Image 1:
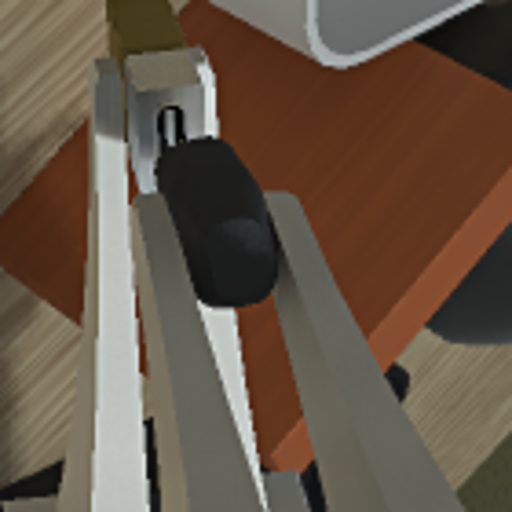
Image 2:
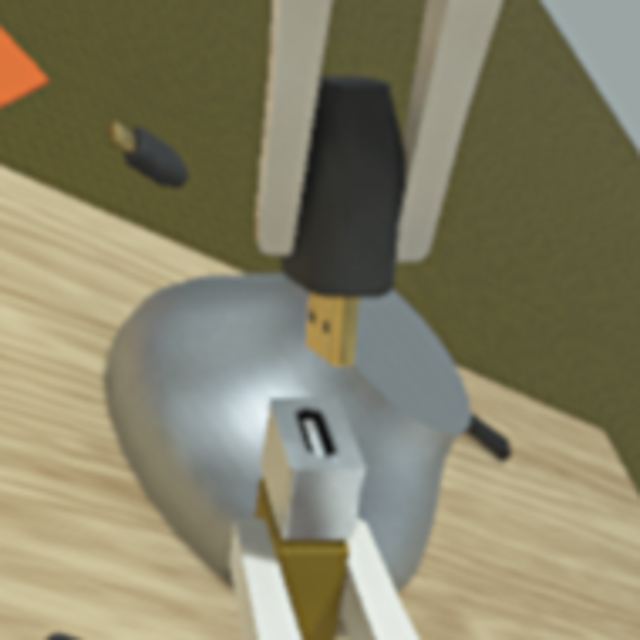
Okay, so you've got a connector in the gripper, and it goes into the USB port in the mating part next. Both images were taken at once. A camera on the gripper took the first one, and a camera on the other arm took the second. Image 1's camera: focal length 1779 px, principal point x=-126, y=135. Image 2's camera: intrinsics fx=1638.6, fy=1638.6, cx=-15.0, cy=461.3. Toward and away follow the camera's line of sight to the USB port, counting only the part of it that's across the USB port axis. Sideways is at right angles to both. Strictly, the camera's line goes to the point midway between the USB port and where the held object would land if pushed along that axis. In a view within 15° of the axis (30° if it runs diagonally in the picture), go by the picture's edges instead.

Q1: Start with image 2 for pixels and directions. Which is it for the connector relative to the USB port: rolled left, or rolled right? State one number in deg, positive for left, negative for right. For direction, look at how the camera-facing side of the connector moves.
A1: -7
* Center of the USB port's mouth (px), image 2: x=315, y=432
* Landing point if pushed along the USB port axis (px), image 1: x=175, y=138
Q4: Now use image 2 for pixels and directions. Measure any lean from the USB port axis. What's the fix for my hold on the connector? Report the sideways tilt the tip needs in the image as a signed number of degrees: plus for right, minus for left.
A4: -4°
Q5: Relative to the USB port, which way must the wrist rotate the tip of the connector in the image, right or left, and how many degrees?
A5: Left, 4 degrees
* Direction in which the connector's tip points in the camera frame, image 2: [-0.01, 0.94, 0.33]
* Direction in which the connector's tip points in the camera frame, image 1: [0.00, -0.26, 0.97]
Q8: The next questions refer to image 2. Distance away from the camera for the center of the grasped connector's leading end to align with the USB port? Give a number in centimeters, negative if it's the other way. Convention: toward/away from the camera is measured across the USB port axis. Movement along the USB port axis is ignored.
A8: 0.0
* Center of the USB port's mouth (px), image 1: x=172, y=141
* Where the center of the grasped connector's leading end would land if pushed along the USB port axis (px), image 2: x=318, y=430
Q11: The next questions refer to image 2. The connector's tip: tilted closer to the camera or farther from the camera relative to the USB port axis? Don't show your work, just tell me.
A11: Closer
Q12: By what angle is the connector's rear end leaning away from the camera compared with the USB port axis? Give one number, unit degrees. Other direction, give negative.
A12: +14
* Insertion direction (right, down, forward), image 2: [-0.01, 0.83, 0.56]
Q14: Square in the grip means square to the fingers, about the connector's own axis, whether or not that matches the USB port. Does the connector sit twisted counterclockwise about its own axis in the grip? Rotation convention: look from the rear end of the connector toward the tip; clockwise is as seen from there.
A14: Yes
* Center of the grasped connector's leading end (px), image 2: x=329, y=356
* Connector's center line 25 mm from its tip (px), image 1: x=238, y=261
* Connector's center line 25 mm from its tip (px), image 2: x=351, y=84
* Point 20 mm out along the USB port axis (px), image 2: x=343, y=245
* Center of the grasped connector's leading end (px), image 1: x=189, y=179
